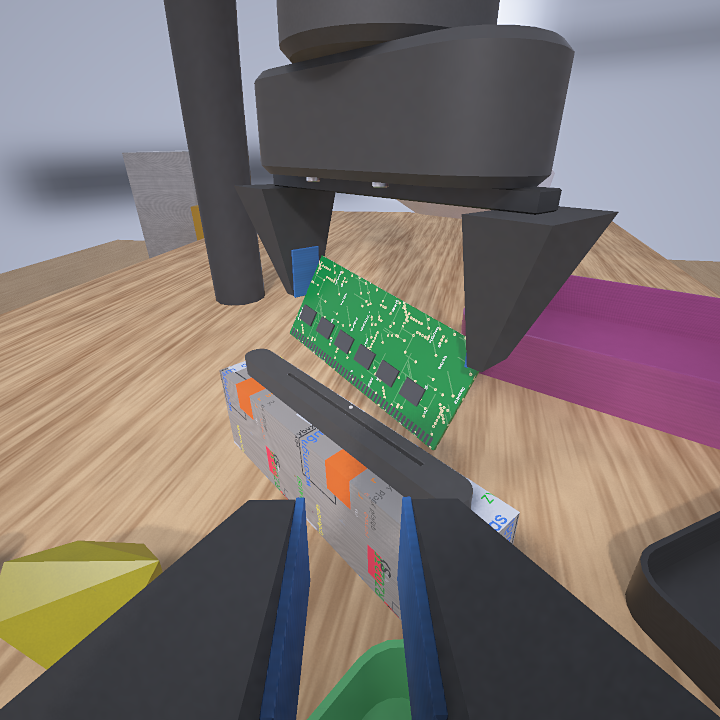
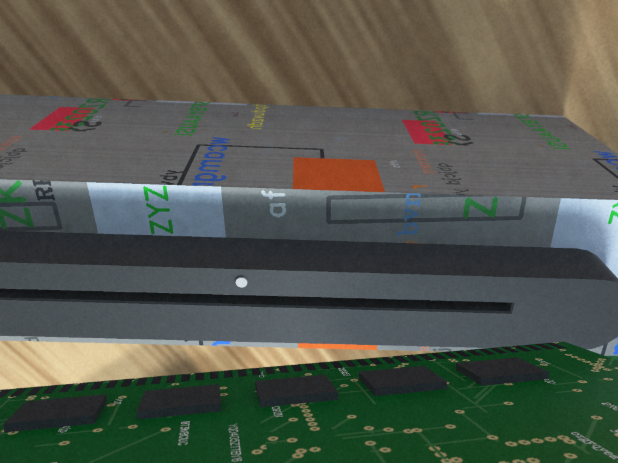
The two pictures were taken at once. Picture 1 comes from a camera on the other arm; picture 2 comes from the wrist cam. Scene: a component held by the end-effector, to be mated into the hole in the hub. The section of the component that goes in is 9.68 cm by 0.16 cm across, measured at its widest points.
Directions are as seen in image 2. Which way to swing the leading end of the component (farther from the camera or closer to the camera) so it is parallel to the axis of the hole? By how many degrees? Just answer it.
28 deg closer
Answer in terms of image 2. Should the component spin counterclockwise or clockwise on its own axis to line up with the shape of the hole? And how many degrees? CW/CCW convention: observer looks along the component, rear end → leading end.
2 deg clockwise
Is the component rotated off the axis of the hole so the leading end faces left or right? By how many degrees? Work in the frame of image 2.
6 deg left
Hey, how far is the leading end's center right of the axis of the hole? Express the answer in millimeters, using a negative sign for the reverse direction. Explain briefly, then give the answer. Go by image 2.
Leading end at [271, 371], hole at [242, 300]
Gap along the axis ≈ 17.9 mm
Pushed straight in, it lands at [275, 301]
Its miss has a component of 33.7 px right
Scale that way ≈ 5.63 px/mm
Offset = 33.7 / 5.63 = 6.0 mm
Answer: 6.0
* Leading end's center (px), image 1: [350, 382]
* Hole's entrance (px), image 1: [344, 411]
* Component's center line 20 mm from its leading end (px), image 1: [370, 342]
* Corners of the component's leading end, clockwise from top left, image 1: [292, 335], [294, 336], [430, 446], [427, 446]
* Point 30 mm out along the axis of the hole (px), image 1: [341, 353]
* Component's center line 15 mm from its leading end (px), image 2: [284, 404]
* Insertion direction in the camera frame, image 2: [-0.01, -0.47, 0.88]
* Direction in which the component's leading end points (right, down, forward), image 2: [-0.17, -0.03, 0.98]
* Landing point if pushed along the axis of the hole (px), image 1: [352, 416]
